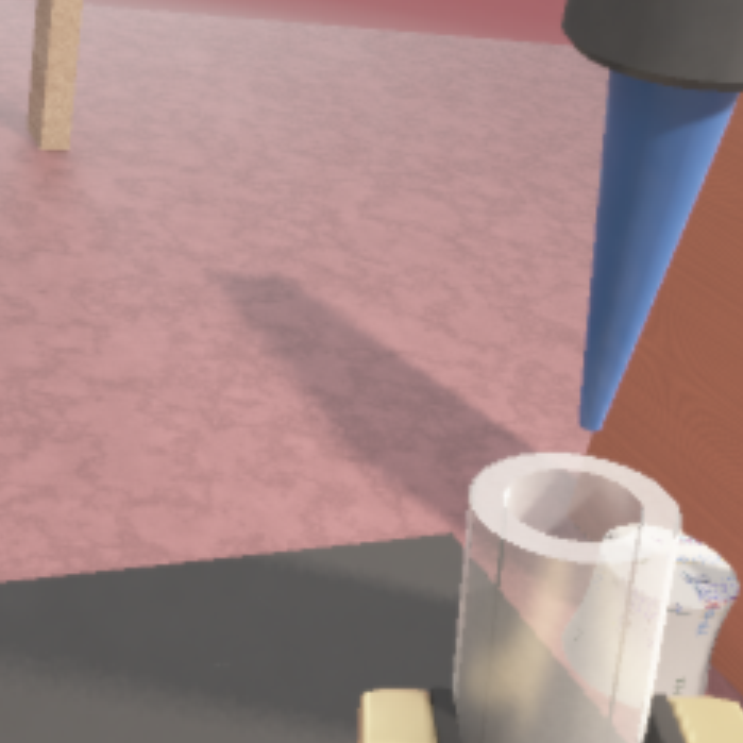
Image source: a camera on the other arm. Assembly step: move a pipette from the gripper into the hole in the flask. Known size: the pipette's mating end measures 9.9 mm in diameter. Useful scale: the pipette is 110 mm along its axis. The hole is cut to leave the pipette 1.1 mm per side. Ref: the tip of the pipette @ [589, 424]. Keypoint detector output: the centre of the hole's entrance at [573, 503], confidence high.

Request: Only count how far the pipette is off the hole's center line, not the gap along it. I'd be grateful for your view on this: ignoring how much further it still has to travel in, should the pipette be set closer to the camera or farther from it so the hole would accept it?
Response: closer

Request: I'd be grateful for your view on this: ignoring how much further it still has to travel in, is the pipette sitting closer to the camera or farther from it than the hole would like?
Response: farther

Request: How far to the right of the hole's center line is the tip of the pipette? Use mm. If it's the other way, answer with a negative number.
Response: 0

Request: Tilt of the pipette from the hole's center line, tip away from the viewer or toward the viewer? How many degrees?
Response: 6 degrees away

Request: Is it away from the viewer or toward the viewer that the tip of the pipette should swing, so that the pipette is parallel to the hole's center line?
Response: Toward
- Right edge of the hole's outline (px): [644, 514]
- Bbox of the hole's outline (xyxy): [504, 469, 644, 541]
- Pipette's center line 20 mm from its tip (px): [639, 218]
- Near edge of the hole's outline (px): [568, 540]
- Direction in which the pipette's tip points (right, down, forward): [-0.06, 0.84, 0.53]
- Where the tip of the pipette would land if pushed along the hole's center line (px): [580, 494]
